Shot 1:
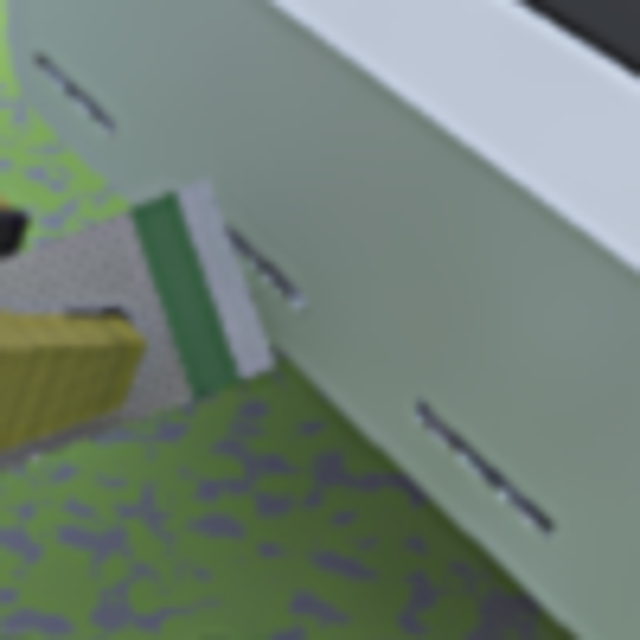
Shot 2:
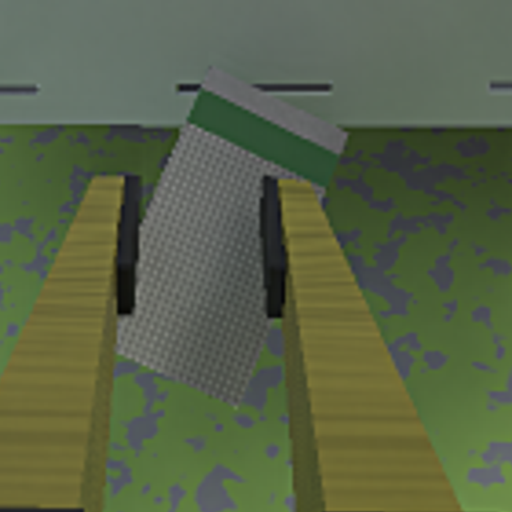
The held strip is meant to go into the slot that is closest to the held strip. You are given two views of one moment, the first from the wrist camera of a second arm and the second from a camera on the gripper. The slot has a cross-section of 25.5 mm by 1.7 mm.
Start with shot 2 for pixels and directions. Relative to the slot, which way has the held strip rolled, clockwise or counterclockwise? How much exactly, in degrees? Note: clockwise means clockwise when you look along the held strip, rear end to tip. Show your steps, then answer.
Across its tip, its midline runs from [210, 66] to [347, 134]
Matched to the slot, that would run from [211, 81] to [352, 120]
So it's rolled about 33° clockwise
So: clockwise, 33°
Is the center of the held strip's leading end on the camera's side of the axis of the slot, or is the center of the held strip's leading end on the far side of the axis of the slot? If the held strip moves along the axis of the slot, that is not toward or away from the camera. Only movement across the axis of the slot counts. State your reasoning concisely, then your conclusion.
Shot 2: tip at [279, 100], slot at [252, 89]
Shot 1: tip at [241, 272], slot at [249, 254]
Let g be the gap along the axis, d the offset away from shot 2's camera, and s the offset to the right in shot 2
s ≈ 4.8 mm
In shot 2 it looks 0.9 mm out along the axis: 0.69 g + 0.73 d - 0.01 s = 0.9
In shot 1 it looks 1.8 mm across the axis (down is positive): 0.69 d + 0.72 s = 1.8
Solving: g = 3.9 mm, d = -2.4 mm
So: camera's side
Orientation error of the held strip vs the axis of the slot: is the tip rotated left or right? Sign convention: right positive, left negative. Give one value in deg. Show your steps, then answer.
Tip at [279, 100]
30 mm back along its center line: [207, 271]
If it were straight, that would be at [251, 243]
The difference has a component of 37.5 px left
At about 6.76 px/mm, that's 37.5 / 6.76 = 5.5 mm
Its rear end leans asin(5.5 / 30) = 11° that way, so its tip points right
So: 11
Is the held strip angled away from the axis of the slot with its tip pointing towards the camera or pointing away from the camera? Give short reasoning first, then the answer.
If it were straight, the held strip would be seen about 44° from end-on
It's seen about 72° from end-on
Its rear end leans 72 - 44 = 28° away from the camera, so its tip points towards the camera
So: towards
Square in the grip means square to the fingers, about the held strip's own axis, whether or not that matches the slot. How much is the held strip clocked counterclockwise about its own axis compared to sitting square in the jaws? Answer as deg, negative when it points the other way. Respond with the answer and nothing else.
-15
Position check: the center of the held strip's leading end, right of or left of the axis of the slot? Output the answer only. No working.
right
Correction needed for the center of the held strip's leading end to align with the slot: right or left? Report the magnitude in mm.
left, 4.8 mm
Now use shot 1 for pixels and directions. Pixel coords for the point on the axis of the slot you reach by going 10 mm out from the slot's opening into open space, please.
[173, 269]
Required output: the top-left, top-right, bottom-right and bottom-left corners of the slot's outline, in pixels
[201, 203], [302, 295], [301, 309], [200, 216]
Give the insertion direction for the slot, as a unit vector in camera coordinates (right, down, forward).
[0.92, -0.21, 0.34]
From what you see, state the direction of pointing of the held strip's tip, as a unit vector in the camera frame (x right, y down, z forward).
[0.93, -0.35, -0.15]
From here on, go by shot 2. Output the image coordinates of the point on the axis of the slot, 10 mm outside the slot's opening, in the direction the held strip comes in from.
[242, 131]
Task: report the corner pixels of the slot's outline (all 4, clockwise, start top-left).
[176, 85], [329, 84], [330, 92], [178, 93]
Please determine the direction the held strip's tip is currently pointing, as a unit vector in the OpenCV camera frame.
[0.39, -0.89, 0.25]
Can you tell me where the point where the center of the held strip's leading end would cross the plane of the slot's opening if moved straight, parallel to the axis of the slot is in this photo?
[282, 84]
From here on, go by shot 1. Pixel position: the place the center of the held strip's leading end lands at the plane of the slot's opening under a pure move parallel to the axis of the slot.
[271, 266]
